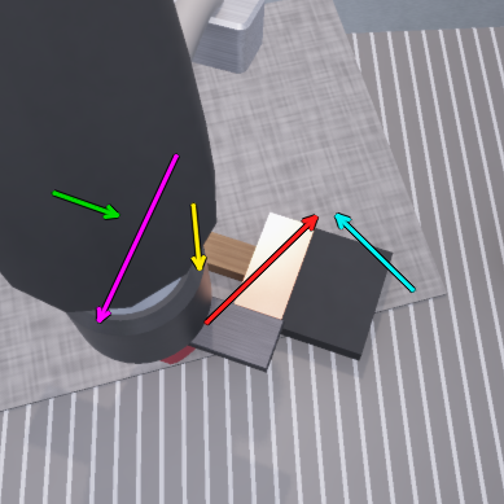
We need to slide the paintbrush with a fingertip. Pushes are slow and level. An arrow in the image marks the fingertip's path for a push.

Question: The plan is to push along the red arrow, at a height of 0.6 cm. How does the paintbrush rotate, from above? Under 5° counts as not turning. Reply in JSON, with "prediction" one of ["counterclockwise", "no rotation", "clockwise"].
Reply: {"prediction": "clockwise"}
